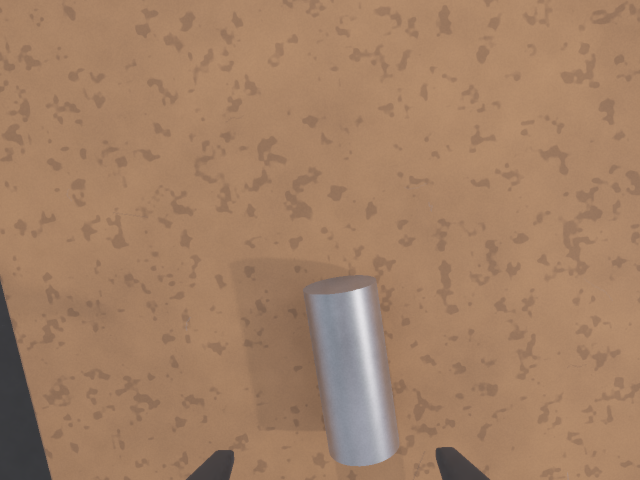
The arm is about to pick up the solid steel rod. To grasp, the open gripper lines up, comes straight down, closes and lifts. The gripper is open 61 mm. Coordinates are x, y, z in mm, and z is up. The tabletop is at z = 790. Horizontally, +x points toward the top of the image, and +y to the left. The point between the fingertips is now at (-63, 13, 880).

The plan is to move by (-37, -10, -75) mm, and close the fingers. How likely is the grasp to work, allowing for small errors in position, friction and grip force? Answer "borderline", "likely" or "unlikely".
borderline

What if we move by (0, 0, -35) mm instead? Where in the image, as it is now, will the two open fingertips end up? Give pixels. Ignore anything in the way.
(251, 404) and (416, 402)

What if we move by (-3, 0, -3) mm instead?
(236, 460) and (433, 457)

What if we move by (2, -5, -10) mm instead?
(254, 432) and (444, 429)

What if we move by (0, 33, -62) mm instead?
(182, 376) and (327, 373)
